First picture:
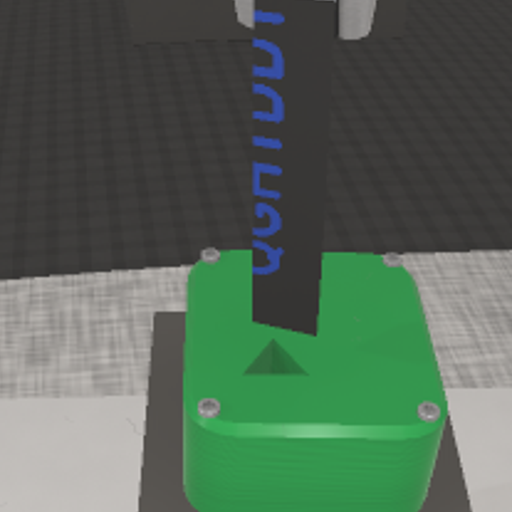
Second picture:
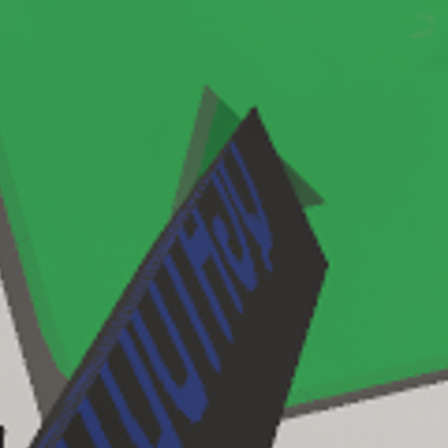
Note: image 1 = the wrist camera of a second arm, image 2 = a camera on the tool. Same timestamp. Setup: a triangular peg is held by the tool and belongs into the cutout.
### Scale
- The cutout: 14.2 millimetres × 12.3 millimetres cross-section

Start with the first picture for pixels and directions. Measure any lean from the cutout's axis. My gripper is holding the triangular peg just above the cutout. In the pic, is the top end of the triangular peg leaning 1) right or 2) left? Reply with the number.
2

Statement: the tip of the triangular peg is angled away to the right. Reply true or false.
true

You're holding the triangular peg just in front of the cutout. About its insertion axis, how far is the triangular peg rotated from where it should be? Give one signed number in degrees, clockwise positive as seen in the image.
+20°

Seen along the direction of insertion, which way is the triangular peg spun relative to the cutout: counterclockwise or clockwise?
It's spun clockwise.

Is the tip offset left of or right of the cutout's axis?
Right
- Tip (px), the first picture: [290, 317]
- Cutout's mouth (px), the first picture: [274, 362]
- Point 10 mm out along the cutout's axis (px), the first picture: [277, 325]
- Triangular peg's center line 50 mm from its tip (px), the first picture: [297, 95]
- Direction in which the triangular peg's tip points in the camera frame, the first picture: [0.05, 0.71, 0.70]
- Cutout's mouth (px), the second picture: [231, 176]
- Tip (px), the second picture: [245, 204]
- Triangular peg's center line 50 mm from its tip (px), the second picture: [128, 442]
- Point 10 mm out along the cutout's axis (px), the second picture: [217, 206]
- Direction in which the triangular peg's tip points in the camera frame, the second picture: [0.06, -0.13, 0.99]
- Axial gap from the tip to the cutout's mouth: 12 mm
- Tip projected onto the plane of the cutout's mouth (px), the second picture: [259, 168]
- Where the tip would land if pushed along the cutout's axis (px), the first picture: [286, 362]
